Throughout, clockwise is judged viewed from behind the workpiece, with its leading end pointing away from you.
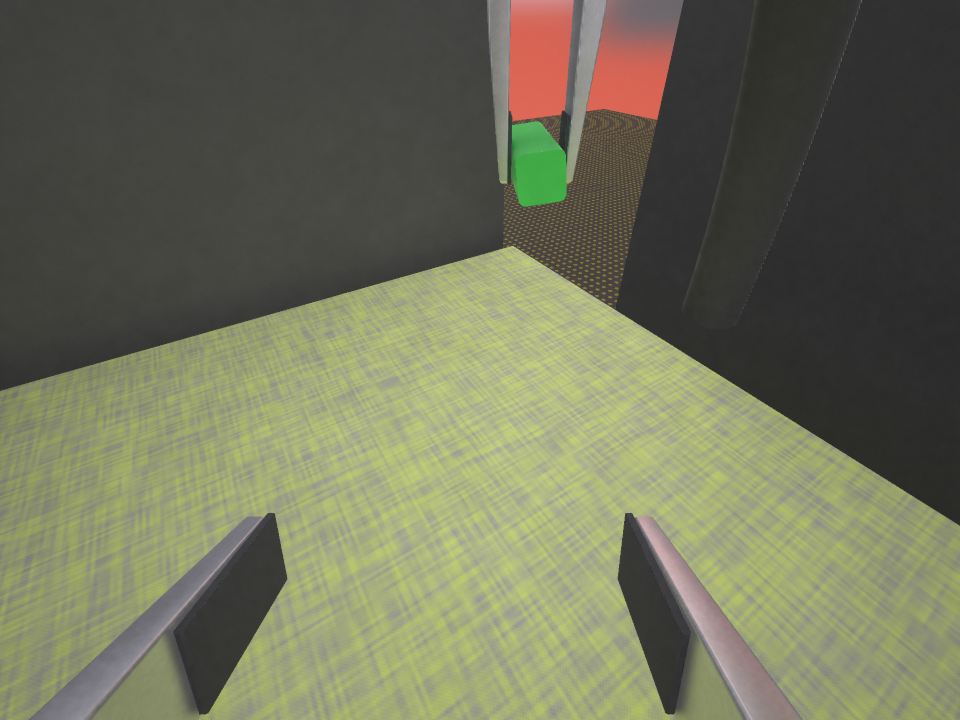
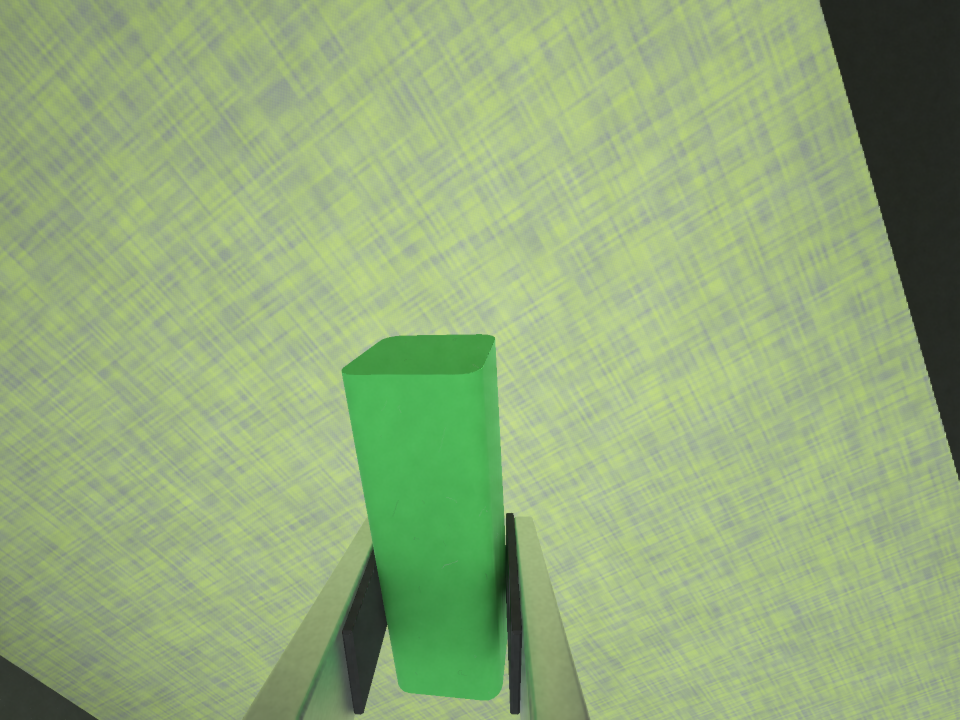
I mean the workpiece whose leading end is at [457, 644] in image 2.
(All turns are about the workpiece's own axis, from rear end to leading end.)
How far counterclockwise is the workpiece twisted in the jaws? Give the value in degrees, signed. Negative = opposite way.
-7
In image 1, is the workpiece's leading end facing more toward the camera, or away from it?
Toward
